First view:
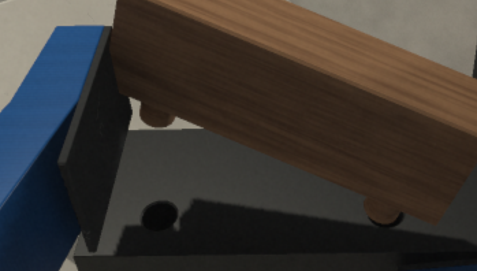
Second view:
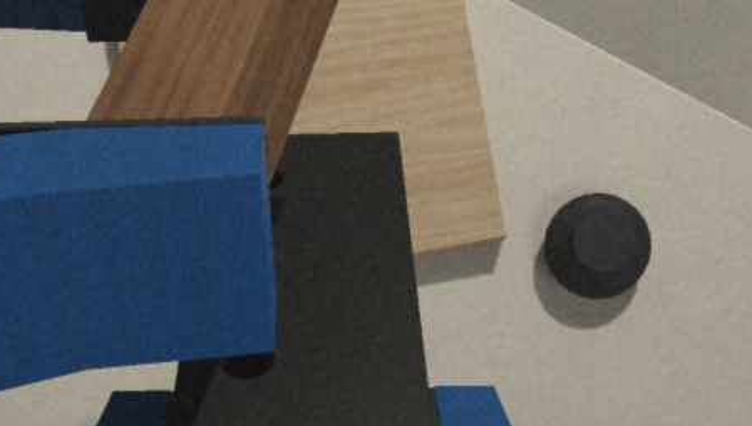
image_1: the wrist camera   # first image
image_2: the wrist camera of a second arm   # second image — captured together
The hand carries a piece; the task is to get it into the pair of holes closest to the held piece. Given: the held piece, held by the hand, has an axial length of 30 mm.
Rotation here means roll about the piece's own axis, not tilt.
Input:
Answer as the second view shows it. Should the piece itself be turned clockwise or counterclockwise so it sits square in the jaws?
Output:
counterclockwise
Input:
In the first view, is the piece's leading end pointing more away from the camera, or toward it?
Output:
away
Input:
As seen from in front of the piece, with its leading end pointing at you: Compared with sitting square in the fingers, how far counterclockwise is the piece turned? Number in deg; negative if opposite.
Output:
16
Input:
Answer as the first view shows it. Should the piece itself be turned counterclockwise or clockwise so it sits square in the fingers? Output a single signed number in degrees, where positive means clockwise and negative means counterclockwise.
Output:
-16
